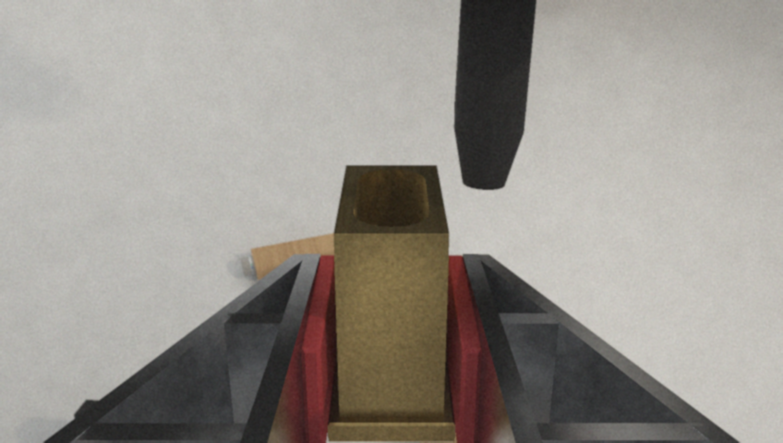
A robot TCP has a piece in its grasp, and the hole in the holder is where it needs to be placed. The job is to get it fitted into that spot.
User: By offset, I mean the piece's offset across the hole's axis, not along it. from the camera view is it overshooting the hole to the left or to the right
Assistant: to the right

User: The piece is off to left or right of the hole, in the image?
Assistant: Right

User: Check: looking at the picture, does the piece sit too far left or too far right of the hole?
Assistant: Too far right

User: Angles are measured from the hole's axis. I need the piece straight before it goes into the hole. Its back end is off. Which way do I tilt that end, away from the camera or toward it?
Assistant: Toward the camera.

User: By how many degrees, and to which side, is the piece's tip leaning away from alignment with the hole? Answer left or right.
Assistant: 2 degrees, left

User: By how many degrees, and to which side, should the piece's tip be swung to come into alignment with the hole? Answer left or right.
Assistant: 2 degrees, right
